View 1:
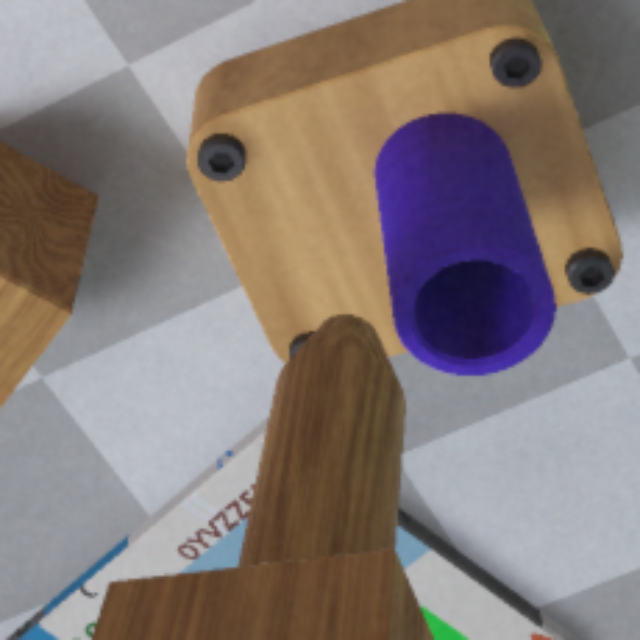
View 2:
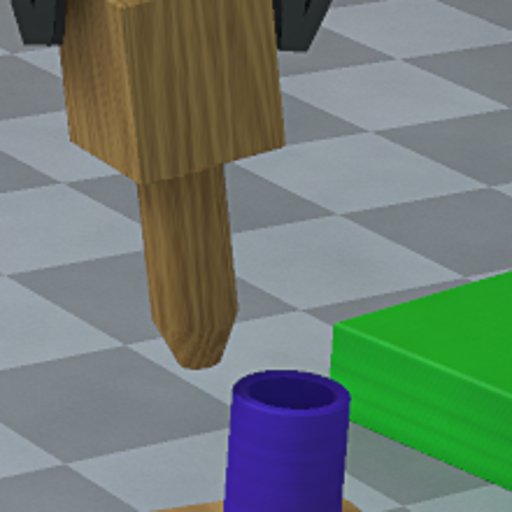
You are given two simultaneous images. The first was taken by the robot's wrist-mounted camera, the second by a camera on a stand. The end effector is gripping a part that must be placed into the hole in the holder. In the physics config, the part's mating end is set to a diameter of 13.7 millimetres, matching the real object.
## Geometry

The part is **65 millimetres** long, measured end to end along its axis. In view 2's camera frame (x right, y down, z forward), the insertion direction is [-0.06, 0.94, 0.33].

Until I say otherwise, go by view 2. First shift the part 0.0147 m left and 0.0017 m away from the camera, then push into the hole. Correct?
Not yet. That move goes the wrong way. Tilt the part's back end 9 degrees right and 3 degrees away from the camera, pivoting on its leading end. Shift the part 0.0147 m right and 0.0017 m away from the camera. Then push it straight in.

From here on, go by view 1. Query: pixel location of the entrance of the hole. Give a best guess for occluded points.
(474, 313)

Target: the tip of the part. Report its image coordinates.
(348, 339)

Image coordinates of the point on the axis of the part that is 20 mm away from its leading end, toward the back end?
(325, 499)

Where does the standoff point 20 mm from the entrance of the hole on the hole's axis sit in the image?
(508, 462)

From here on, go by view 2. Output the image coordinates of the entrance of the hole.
(291, 390)

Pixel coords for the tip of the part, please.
(199, 360)

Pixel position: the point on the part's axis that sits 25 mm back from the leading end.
(184, 212)

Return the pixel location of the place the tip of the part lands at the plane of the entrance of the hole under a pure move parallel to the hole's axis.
(198, 387)

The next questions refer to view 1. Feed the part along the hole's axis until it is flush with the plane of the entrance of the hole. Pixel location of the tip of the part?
(346, 309)

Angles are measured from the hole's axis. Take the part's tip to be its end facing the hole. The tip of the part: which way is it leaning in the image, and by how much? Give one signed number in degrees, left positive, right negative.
-10°

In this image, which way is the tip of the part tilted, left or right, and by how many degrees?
Right, 10 degrees

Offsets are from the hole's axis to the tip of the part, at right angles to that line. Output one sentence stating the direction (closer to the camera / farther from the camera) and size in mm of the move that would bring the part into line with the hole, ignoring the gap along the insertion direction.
Move it 2.9 mm farther from the camera.
